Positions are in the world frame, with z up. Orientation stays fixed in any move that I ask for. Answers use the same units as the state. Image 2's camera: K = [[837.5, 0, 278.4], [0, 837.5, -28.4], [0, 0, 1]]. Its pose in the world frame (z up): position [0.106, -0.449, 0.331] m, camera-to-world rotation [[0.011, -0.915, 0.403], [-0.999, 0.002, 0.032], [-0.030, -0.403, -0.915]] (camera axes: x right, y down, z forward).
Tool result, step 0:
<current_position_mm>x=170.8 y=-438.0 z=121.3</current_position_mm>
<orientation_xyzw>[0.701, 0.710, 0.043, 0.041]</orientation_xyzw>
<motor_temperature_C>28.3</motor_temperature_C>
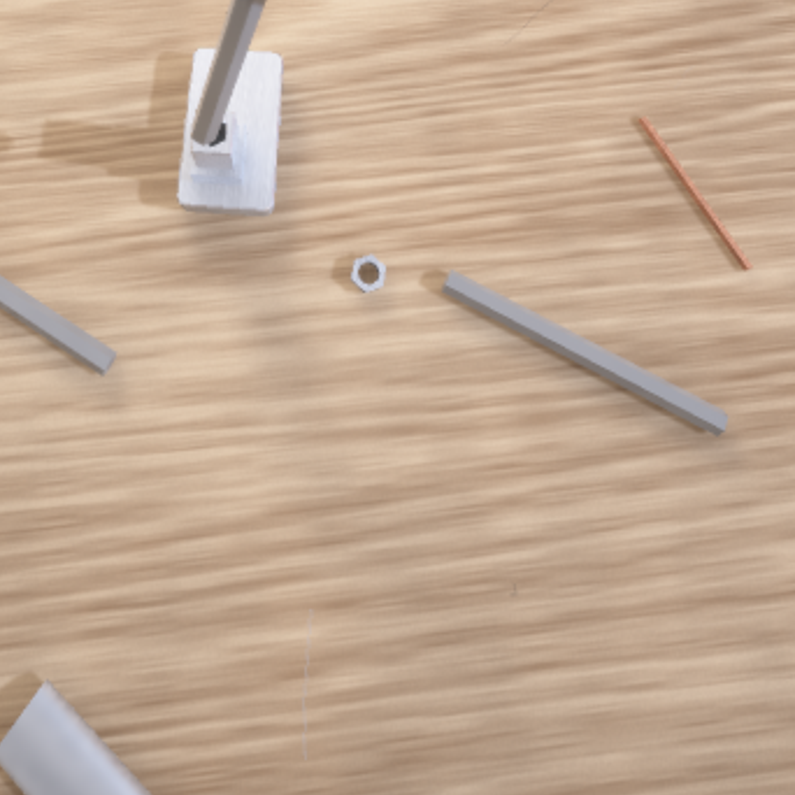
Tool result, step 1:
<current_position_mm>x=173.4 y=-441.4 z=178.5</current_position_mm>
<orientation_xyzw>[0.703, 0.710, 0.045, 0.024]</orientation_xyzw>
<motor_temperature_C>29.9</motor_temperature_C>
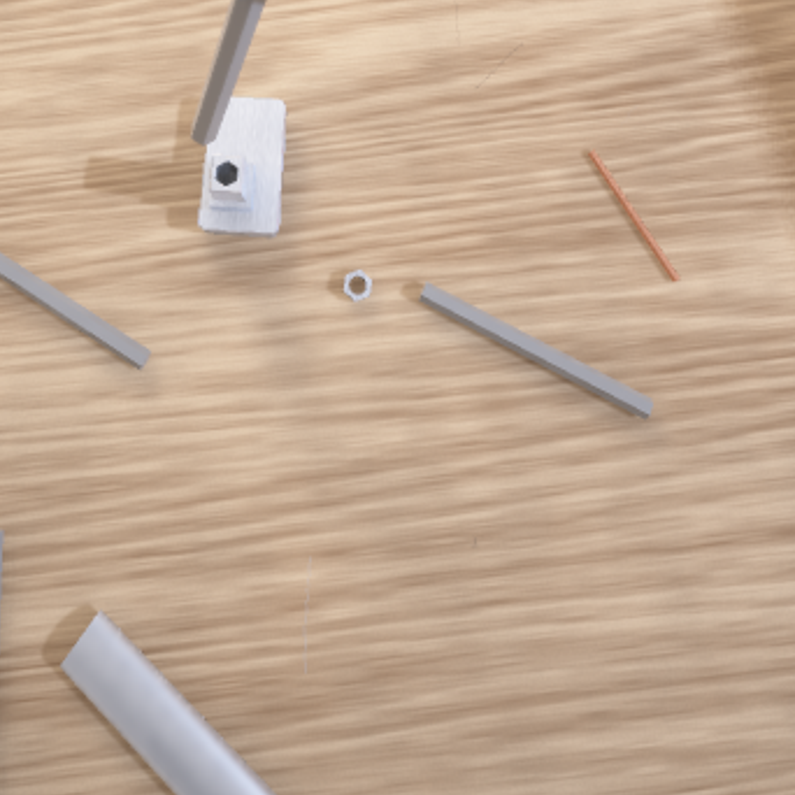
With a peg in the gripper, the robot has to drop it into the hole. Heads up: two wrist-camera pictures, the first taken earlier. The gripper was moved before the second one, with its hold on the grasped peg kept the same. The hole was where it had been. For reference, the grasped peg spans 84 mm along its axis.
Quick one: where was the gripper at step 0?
x=170.8 y=-438.0 z=121.3

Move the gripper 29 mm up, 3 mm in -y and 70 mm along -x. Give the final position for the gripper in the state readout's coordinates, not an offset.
x=103.4 y=-444.4 z=207.5

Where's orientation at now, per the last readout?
[0.703, 0.710, 0.045, 0.024]
